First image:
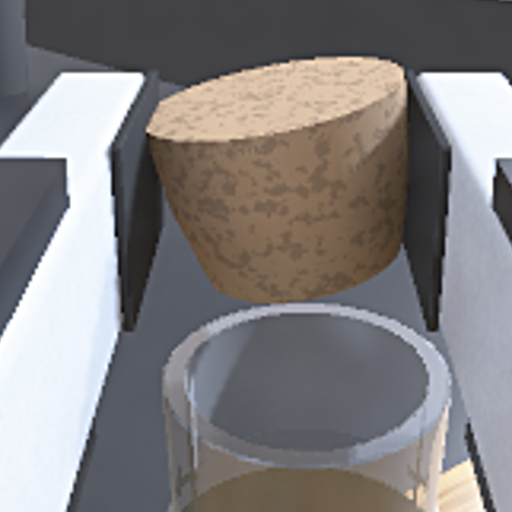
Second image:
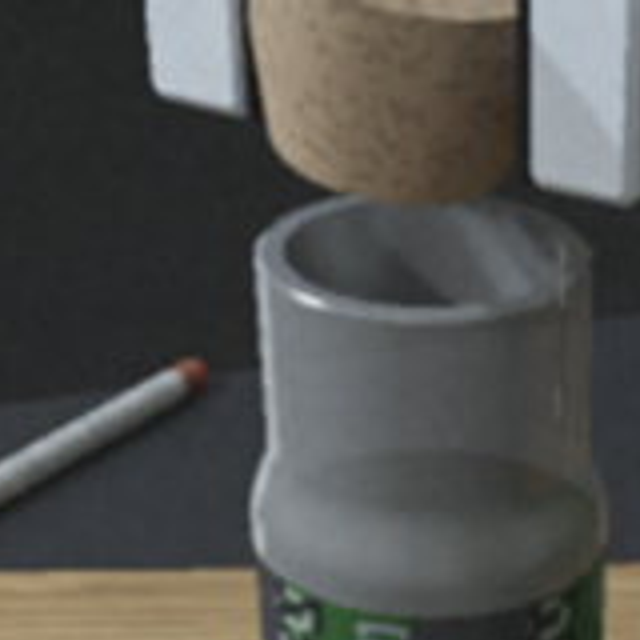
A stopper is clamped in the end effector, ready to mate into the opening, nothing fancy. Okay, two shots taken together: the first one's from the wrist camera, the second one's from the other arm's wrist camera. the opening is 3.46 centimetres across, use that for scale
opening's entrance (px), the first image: [306, 374]
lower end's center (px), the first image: [304, 254]
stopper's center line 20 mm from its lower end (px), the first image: [277, 123]
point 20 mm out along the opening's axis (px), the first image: [308, 251]
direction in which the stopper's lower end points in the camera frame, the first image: [0.19, 0.97, 0.18]
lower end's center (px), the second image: [390, 143]
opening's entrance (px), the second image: [424, 250]
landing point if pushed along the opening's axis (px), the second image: [394, 271]
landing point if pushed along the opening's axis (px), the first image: [303, 345]
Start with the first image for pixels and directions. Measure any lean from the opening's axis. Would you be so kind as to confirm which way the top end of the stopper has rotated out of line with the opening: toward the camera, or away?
Away
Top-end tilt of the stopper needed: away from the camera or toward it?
The top end needs tilting 2° toward the camera.
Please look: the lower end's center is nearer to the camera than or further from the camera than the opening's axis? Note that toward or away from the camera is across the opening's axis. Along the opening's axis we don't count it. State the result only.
further
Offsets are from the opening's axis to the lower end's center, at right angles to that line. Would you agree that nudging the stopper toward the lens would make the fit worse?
No
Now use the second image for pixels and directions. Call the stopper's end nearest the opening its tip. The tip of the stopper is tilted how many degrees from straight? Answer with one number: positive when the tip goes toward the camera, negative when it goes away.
-8°
